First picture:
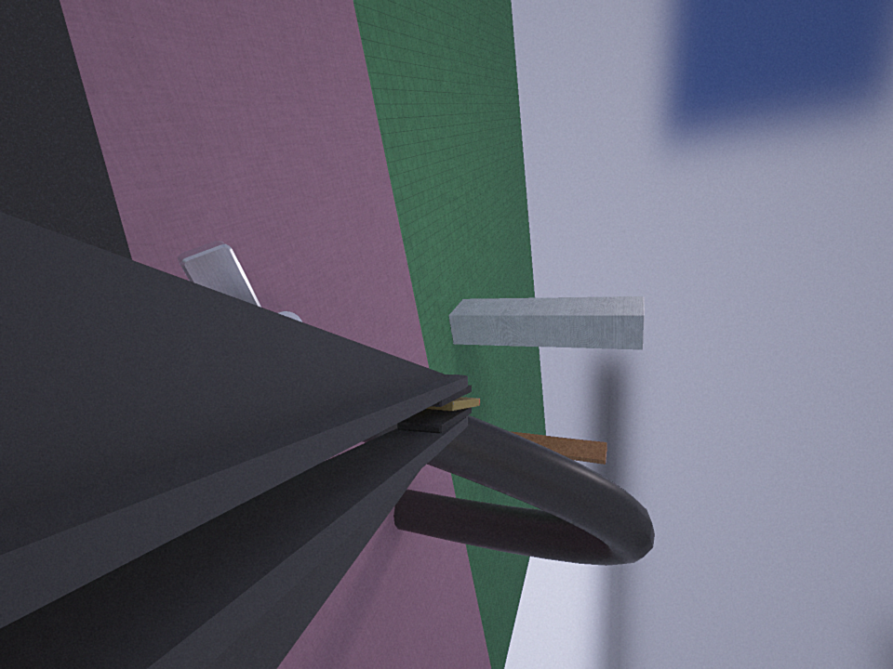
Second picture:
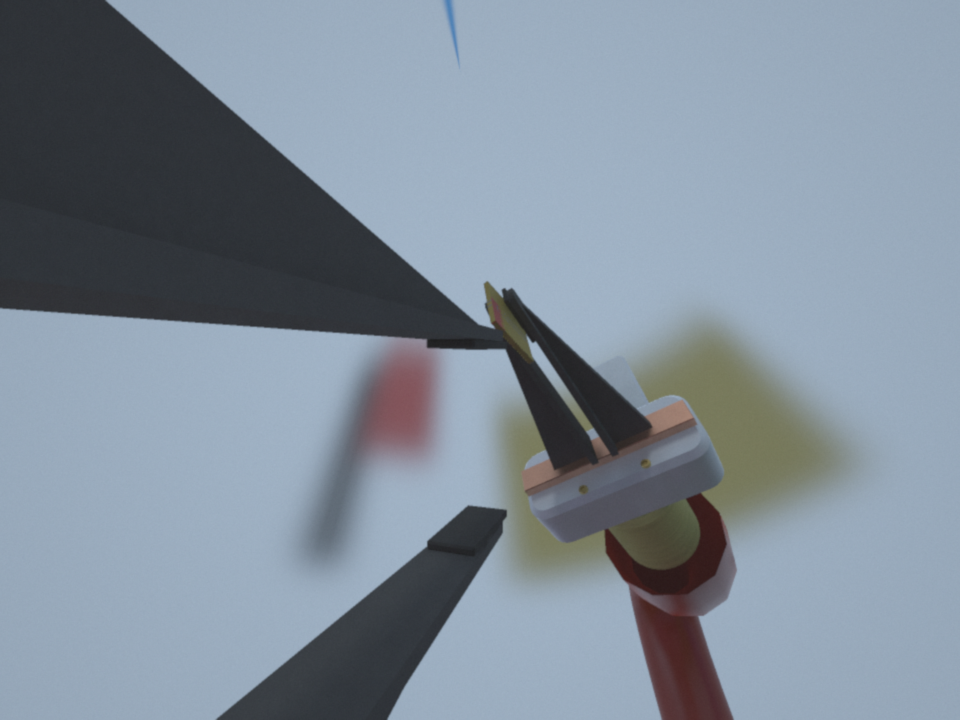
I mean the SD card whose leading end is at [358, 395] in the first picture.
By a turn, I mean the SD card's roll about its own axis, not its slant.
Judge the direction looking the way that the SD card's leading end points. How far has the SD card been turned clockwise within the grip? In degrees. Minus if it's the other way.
7
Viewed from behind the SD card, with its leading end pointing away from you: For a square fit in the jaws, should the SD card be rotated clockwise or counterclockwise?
Counterclockwise
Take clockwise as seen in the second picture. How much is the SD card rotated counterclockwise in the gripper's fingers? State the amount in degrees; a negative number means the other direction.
7
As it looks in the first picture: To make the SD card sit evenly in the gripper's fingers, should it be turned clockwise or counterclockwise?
Counterclockwise
